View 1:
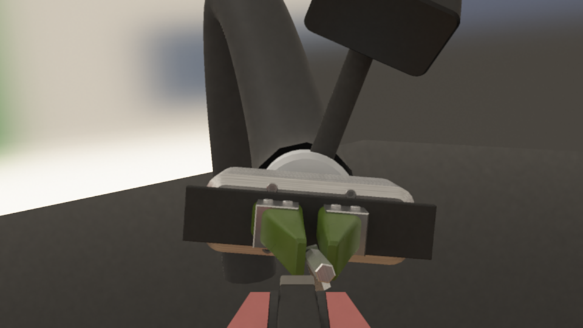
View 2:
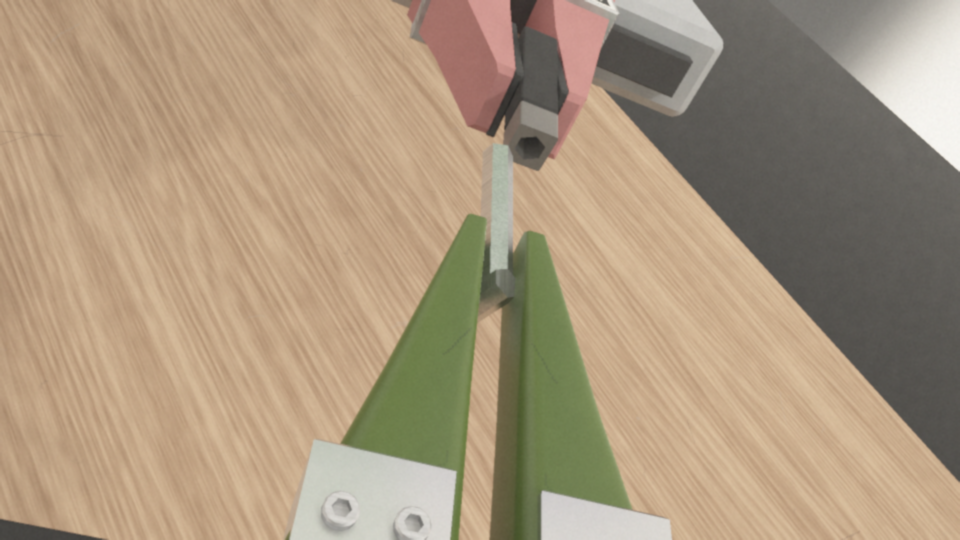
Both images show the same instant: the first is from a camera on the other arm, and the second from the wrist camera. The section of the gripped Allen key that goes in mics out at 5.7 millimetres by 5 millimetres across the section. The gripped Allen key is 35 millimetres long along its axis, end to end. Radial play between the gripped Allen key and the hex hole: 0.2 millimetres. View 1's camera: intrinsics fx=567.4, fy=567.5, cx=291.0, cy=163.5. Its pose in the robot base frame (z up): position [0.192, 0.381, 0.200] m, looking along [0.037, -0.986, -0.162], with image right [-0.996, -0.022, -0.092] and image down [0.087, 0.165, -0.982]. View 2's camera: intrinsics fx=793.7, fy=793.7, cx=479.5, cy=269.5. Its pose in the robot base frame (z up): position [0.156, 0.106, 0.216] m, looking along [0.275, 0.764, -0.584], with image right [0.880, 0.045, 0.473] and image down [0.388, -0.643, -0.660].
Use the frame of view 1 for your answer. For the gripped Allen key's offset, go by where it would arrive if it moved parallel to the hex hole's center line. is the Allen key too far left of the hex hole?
no

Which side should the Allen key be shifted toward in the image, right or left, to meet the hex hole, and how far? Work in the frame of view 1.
Left, 8.0 mm

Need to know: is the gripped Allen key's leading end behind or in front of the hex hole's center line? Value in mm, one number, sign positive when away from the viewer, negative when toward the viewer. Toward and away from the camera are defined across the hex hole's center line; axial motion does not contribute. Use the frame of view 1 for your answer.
-1.7

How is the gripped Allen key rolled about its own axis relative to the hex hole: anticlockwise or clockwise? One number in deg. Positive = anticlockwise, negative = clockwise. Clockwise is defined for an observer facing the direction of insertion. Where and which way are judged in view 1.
-18

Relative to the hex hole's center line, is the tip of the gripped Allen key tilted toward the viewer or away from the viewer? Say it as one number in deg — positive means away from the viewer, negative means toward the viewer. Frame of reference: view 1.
-4

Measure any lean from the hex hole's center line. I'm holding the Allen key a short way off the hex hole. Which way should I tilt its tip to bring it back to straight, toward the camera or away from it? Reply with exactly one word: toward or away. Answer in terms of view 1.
away

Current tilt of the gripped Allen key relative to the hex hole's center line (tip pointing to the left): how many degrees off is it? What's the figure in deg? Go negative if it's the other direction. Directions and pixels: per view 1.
-5
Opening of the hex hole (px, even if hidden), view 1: (297, 293)
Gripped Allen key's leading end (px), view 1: (325, 273)
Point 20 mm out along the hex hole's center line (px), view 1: (296, 273)
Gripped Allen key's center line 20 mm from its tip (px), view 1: (316, 261)
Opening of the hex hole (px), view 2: (529, 148)
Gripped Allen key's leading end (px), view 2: (497, 152)
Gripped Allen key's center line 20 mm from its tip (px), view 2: (496, 233)
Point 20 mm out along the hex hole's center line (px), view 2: (527, 214)
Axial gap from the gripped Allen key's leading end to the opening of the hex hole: 9.1 mm
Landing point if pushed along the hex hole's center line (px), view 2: (500, 124)
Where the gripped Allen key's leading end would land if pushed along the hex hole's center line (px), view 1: (327, 282)

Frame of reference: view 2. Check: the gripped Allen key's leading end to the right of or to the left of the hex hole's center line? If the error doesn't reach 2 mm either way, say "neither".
Left

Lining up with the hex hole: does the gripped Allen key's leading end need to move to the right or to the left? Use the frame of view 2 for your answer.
Right
